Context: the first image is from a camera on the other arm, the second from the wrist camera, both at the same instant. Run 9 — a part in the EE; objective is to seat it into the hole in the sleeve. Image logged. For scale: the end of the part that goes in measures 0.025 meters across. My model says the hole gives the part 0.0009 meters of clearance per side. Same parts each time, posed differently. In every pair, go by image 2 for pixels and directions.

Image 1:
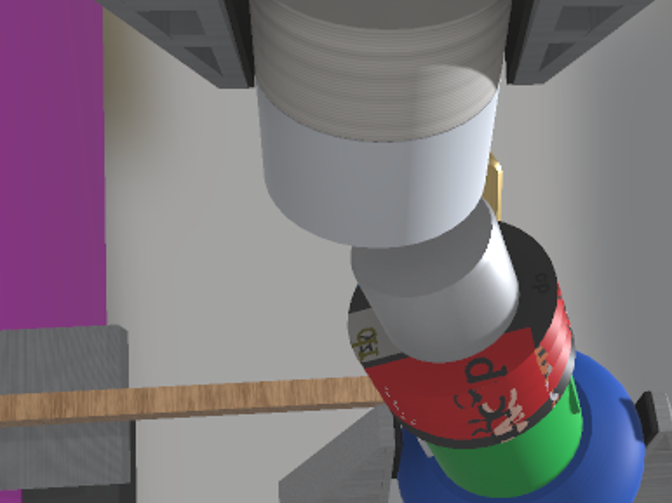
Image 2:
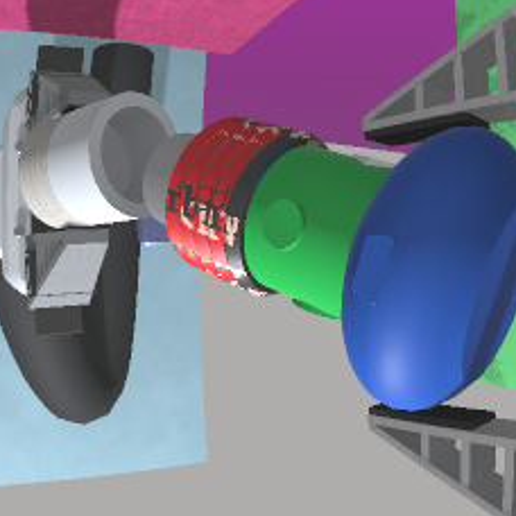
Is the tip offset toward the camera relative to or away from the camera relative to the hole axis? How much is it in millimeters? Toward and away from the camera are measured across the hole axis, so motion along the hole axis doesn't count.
Away, 3.3 mm

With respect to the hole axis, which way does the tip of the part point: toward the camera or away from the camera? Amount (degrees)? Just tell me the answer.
Away, 9°
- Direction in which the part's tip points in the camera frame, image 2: [-0.84, -0.31, 0.43]

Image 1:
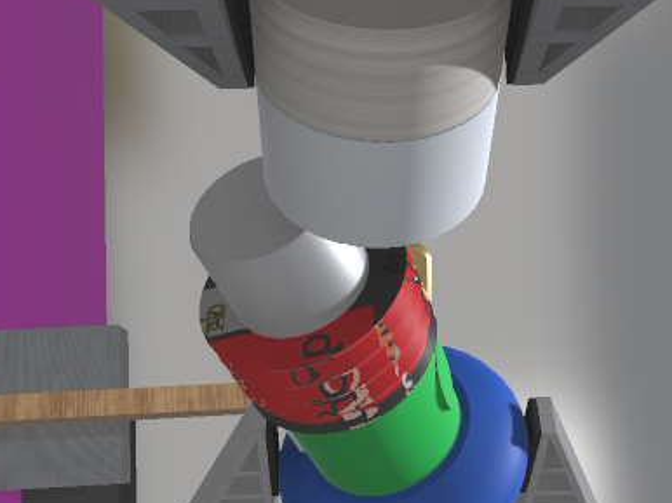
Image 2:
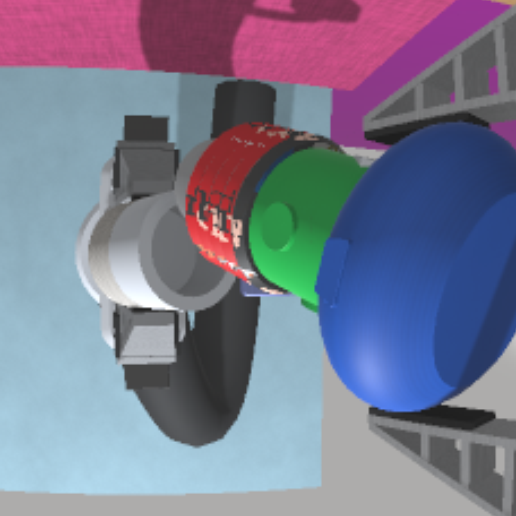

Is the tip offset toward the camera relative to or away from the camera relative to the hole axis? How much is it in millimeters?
Away, 5.9 mm
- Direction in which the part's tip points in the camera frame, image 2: [-0.74, -0.32, 0.59]

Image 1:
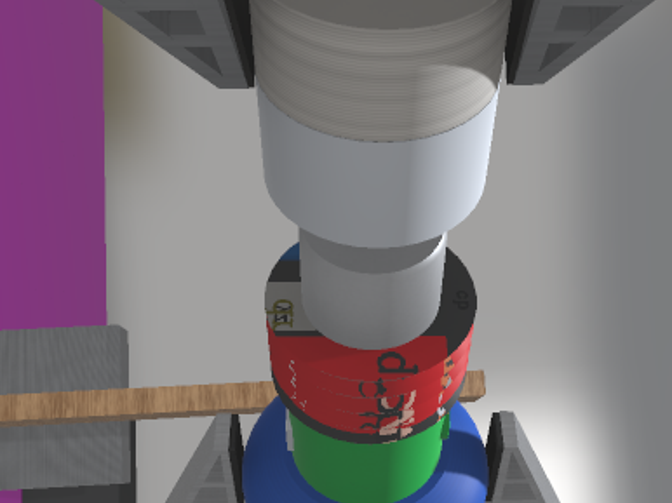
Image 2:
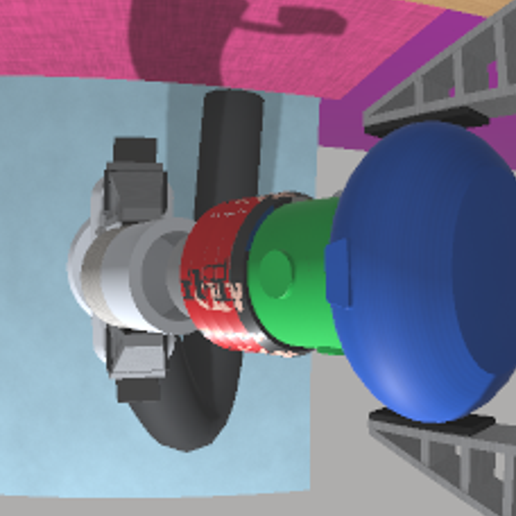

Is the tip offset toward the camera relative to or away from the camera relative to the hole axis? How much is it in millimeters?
0.0 mm

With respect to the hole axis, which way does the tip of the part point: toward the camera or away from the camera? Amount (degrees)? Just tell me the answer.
0°
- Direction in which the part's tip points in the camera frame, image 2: [-0.79, 0.01, 0.61]

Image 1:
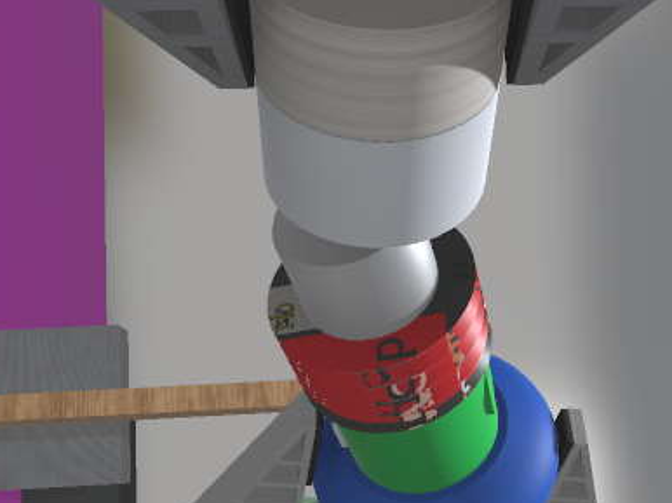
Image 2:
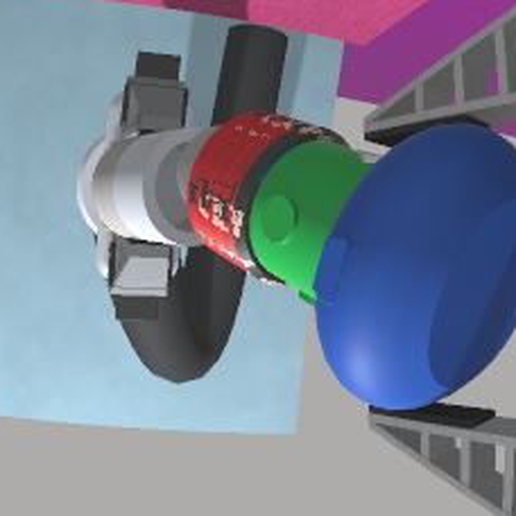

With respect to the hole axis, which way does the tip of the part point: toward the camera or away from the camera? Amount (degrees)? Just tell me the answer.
Away, 2°
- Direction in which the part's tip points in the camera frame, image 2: [-0.73, -0.37, 0.58]

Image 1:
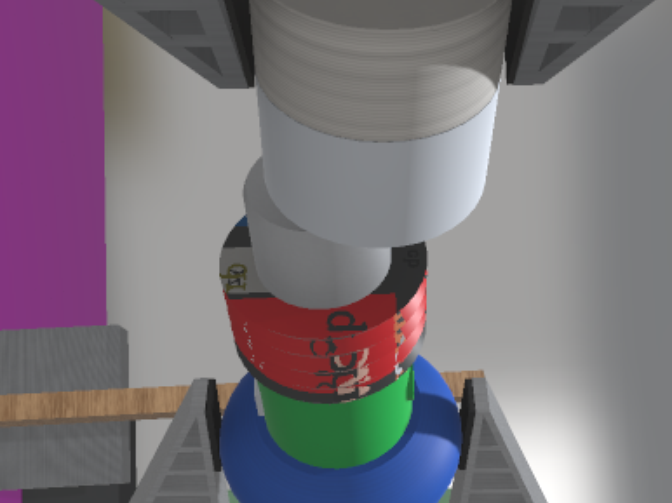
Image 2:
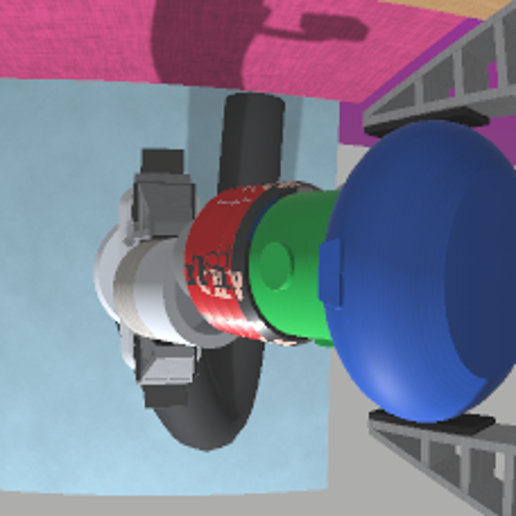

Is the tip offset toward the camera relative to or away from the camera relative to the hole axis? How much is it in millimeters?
Toward, 8.0 mm

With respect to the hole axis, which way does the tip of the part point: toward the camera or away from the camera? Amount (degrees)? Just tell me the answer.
0°
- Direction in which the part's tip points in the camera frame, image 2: [-0.77, -0.05, 0.64]

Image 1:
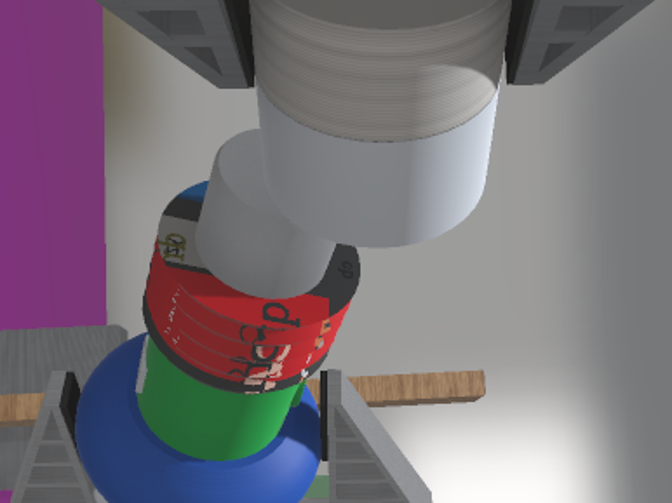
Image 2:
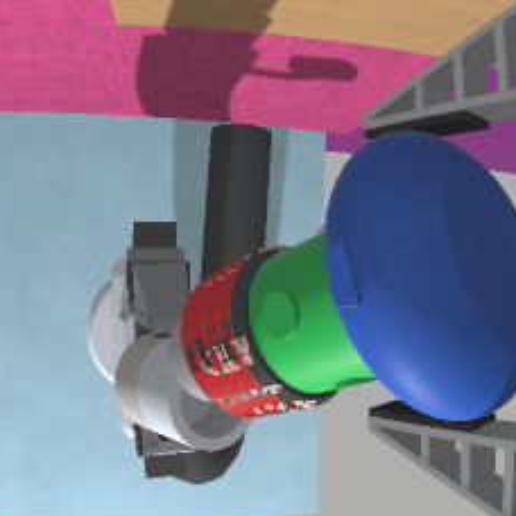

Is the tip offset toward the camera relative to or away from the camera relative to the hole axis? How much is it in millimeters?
Toward, 15.6 mm
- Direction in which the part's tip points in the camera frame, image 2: [-0.77, 0.30, 0.56]
